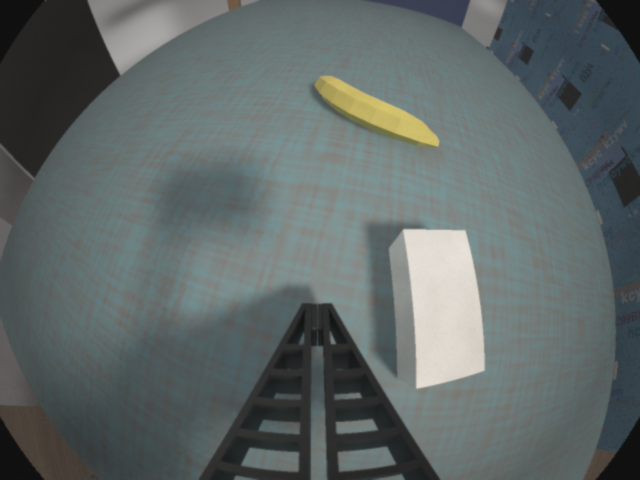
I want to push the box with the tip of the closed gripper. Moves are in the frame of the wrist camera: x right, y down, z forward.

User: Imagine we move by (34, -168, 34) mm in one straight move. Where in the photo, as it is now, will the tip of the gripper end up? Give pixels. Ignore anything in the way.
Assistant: (363, 59)

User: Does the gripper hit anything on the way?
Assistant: No
